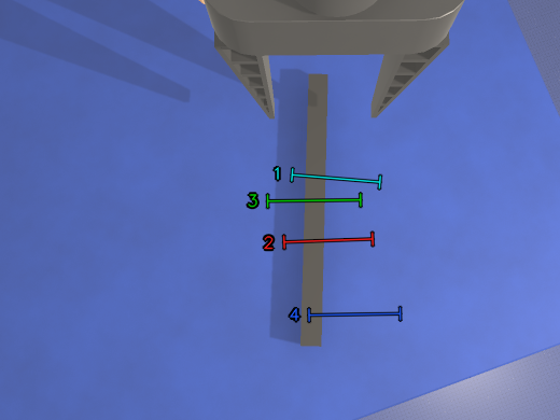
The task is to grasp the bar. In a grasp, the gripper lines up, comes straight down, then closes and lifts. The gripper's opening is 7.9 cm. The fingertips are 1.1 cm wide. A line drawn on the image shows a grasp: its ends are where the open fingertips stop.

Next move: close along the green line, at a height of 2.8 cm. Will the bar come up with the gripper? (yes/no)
no
